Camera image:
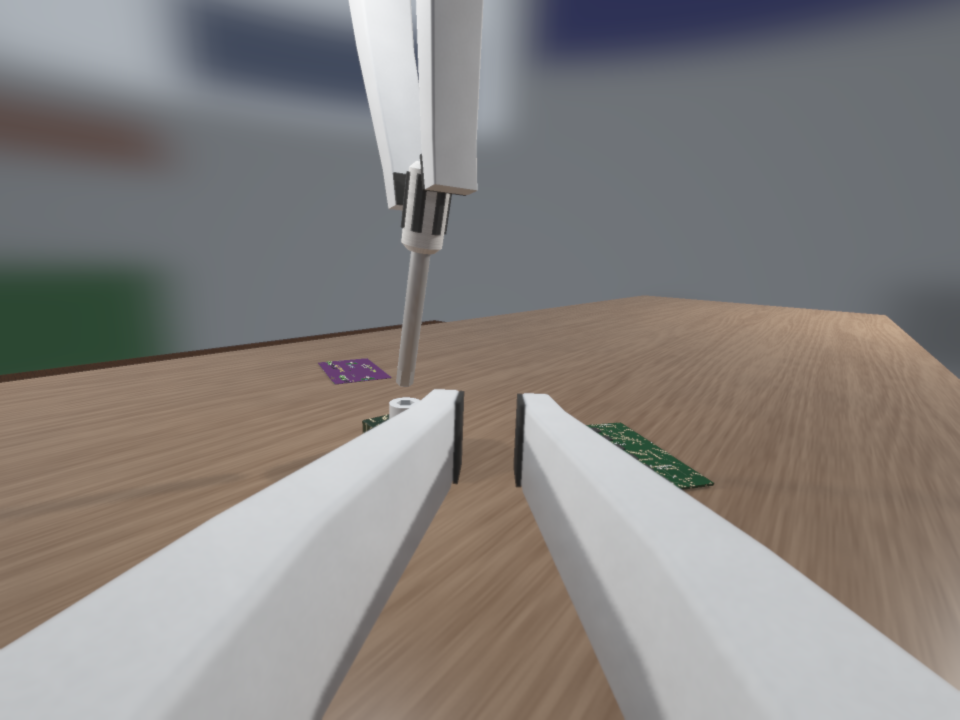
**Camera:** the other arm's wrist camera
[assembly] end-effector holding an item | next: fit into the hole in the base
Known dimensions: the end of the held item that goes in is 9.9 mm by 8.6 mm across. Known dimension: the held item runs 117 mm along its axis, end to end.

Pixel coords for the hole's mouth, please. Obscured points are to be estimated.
(405, 402)
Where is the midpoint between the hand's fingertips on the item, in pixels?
(430, 200)
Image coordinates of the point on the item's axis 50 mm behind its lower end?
(414, 300)
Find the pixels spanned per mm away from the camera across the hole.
0.6
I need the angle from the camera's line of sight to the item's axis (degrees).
62 degrees
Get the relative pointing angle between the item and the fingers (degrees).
23 degrees
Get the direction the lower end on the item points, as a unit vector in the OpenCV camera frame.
[-0.18, 0.90, 0.39]
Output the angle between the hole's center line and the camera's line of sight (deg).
70 degrees
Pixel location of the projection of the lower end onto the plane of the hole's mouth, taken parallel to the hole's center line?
(404, 402)
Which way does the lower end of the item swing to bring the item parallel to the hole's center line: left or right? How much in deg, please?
Right, 7 degrees
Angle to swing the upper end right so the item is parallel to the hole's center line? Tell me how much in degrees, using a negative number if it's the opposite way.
-7
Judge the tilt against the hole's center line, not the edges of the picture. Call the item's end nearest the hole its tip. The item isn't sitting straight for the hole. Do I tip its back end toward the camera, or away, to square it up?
Away
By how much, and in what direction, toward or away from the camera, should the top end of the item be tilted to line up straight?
11° away from the camera
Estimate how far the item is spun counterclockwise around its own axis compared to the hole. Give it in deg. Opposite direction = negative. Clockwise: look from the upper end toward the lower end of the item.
-1
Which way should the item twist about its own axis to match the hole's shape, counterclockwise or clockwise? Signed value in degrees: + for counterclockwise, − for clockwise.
1
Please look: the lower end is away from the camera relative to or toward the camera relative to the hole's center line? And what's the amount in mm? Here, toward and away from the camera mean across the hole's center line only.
Away, 1 mm
